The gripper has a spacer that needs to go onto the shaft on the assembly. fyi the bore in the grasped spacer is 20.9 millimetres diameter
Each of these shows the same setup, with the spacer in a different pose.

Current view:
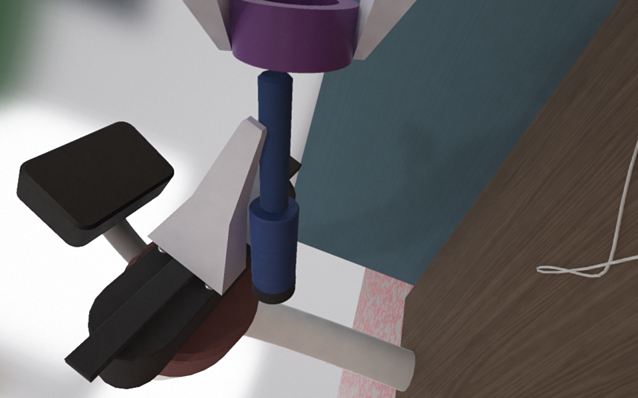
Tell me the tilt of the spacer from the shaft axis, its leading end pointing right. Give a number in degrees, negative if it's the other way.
0
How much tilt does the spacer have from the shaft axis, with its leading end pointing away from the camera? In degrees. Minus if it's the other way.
0
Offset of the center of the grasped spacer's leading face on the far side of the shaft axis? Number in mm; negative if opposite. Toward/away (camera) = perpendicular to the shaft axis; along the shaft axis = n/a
-1.4
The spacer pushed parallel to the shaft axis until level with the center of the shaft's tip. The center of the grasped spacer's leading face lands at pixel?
(292, 76)

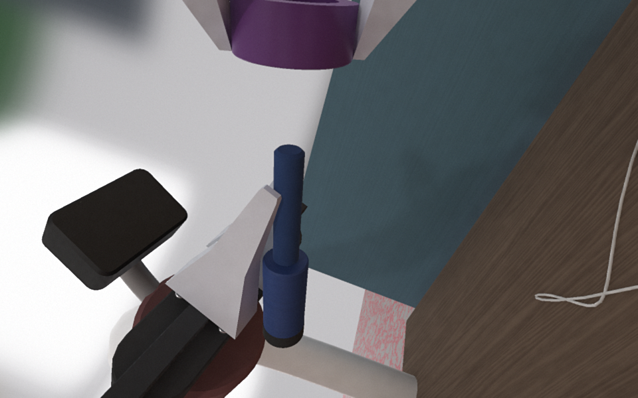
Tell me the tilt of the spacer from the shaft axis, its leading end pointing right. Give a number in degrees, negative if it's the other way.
0
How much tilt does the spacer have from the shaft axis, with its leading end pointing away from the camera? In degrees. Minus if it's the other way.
0
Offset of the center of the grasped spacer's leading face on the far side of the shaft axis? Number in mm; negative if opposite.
-1.9
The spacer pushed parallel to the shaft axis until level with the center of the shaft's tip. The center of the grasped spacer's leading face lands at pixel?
(289, 152)

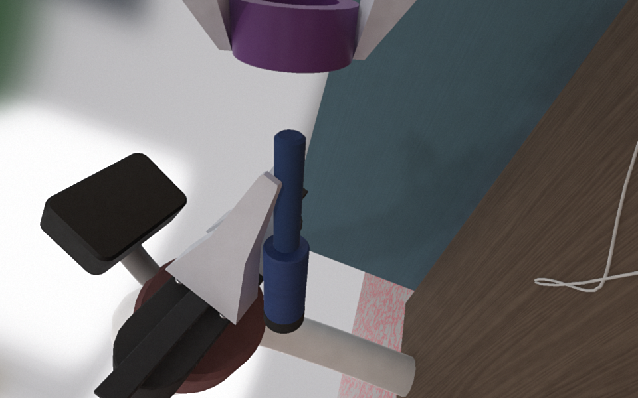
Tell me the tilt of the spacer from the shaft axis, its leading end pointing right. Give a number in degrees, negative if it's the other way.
0
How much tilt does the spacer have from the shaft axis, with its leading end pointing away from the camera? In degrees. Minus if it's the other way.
0
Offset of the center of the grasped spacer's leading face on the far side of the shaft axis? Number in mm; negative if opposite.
0.0
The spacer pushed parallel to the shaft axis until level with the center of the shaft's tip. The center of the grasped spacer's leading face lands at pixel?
(290, 134)

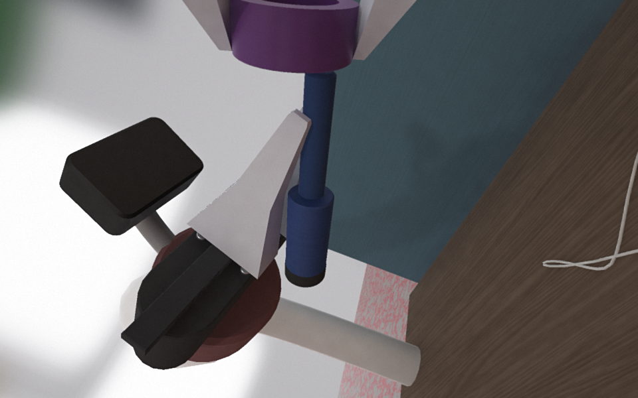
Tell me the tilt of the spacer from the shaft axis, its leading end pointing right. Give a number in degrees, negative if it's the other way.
0
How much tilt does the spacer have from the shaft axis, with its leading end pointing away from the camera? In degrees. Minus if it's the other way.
0
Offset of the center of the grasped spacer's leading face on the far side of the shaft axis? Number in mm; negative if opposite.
-10.8
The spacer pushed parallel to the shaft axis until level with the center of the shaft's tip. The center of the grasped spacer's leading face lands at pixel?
(292, 79)

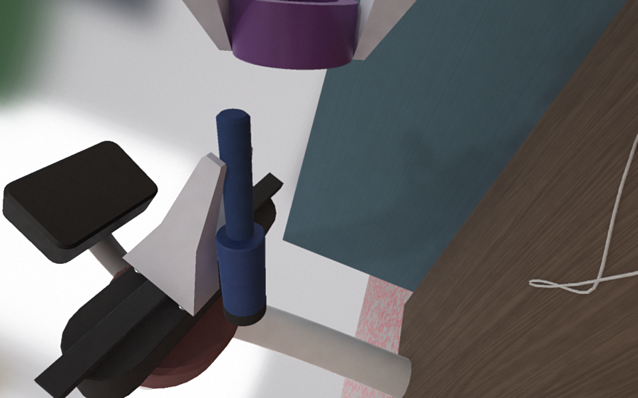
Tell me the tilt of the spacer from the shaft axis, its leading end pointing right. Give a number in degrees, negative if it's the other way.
1
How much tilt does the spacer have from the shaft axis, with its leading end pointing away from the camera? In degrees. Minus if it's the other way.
-3
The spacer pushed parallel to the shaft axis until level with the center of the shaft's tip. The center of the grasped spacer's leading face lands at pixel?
(291, 116)

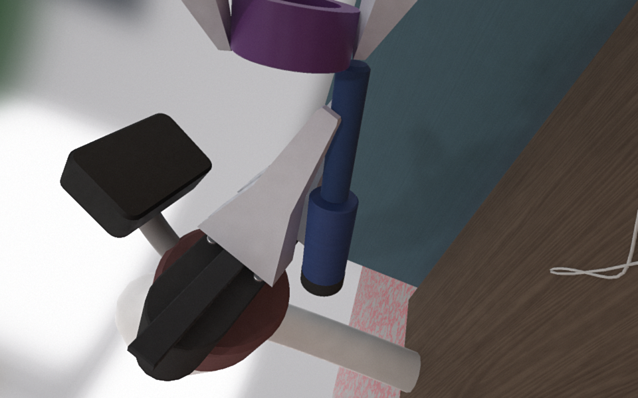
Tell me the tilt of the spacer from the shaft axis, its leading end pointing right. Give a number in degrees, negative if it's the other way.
-4
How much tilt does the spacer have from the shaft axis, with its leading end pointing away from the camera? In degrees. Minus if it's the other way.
-1
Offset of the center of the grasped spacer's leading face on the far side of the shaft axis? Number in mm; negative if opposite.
-3.9
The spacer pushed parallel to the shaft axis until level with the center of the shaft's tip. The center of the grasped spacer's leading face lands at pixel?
(290, 60)

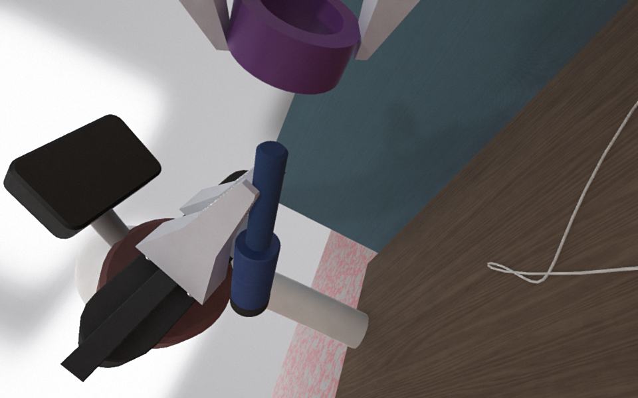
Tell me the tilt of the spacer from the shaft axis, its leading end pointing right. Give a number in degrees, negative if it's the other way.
-9
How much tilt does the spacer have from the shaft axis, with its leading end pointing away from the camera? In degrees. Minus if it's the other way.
8
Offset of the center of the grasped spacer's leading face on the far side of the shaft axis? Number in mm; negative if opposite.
6.8
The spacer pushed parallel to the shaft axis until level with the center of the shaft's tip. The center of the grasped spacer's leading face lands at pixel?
(274, 134)
